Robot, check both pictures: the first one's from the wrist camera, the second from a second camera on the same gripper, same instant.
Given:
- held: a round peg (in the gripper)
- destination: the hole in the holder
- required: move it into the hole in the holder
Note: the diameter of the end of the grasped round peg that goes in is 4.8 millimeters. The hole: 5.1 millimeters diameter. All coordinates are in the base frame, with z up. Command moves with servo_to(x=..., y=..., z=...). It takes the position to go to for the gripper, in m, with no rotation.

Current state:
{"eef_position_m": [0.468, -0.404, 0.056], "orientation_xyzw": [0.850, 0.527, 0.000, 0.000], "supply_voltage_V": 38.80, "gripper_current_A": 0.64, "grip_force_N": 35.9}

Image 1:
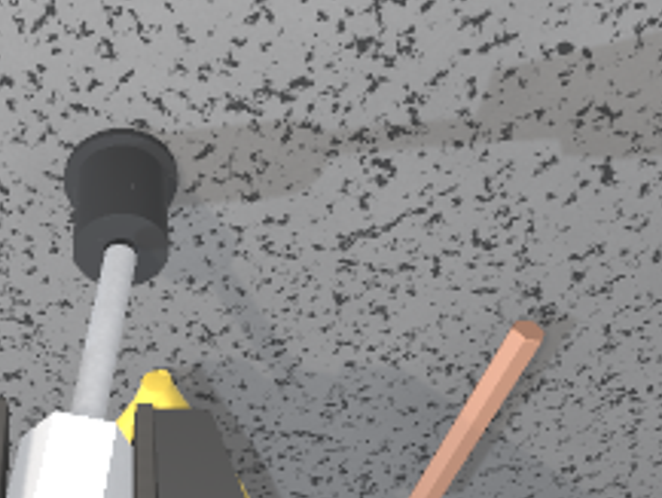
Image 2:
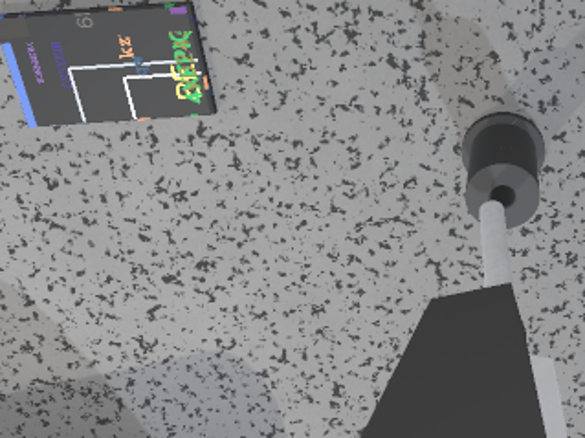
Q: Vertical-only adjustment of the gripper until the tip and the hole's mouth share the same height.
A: servo_to(x=0.468, y=-0.404, z=0.052)
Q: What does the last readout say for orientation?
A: [0.850, 0.527, 0.000, 0.000]
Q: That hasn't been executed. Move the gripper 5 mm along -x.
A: servo_to(x=0.463, y=-0.404, z=0.056)
